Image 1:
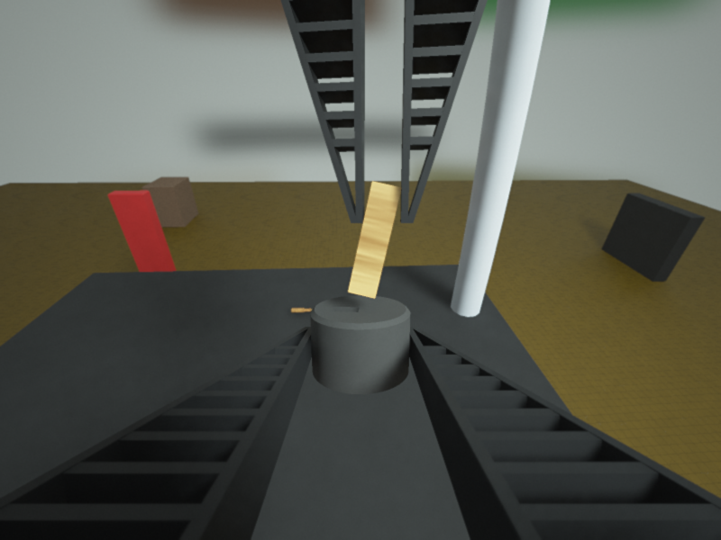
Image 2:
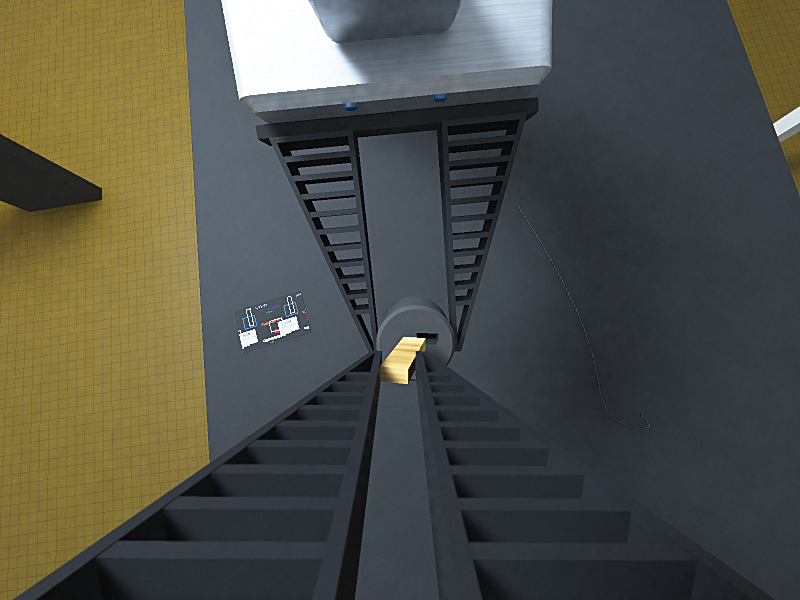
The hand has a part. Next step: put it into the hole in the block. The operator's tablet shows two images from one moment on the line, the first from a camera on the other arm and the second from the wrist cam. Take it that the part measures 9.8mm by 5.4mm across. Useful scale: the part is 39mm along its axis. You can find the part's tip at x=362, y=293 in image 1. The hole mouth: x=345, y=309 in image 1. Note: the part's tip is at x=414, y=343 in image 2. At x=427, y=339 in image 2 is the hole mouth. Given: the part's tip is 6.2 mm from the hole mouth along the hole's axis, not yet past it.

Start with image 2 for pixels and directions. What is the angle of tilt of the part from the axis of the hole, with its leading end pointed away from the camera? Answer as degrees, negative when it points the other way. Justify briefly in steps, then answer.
Leading end at x=414, y=343
30 mm back along its center line: x=399, y=366
If it were straight, that would be at x=418, y=369
The difference has a component of 5.8 px nearer to the camera
At about 2.63 px/mm, that's 5.8 / 2.63 = 2.2 mm
Its rear end leans asin(2.2 / 30) = 4° that way, so its leading end points further from the camera
=> 4
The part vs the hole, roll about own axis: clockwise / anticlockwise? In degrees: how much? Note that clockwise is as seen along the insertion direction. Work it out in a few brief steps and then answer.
Across its leading end, its midline runs from x=403, y=342 to x=425, y=344
Matched to the hole, that would run from x=403, y=342 to x=425, y=344
So it's rolled about 0°
=> 0°
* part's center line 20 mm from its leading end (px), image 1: x=374, y=239
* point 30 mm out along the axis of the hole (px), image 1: x=344, y=226
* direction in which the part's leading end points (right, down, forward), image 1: [-0.21, 0.95, 0.23]
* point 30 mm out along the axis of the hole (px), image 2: x=433, y=363
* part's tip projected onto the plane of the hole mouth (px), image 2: x=413, y=339
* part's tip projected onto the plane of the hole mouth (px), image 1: x=362, y=309
